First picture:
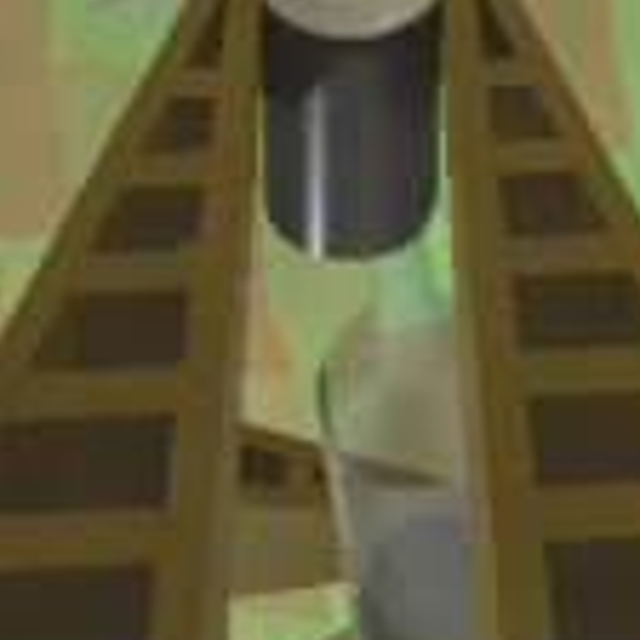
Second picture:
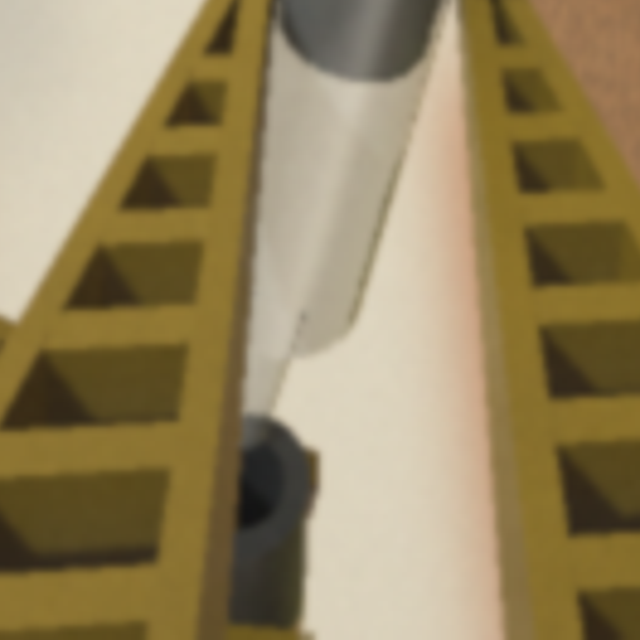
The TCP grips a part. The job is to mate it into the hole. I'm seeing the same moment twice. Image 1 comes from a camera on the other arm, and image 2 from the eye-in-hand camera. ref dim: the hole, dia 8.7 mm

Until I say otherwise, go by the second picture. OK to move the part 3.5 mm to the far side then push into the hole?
Not yet. That move goes the wrong way. Swing the part's tail end 11° left and 4° to the near side, pivoting on its tip. Shift the part 3.5 mm to the near side. Then guide it straight in.
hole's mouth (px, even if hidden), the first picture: (351, 189)
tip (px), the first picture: (395, 227)
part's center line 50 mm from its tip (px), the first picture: (436, 591)
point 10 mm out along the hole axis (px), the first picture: (351, 295)
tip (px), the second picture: (245, 425)
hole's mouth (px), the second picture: (243, 483)
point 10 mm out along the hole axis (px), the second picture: (244, 419)
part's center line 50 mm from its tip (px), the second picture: (351, 38)
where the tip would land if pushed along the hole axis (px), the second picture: (245, 447)
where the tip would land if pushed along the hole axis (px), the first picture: (395, 189)
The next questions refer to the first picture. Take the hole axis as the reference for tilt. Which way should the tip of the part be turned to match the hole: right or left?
Right
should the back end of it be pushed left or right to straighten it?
left
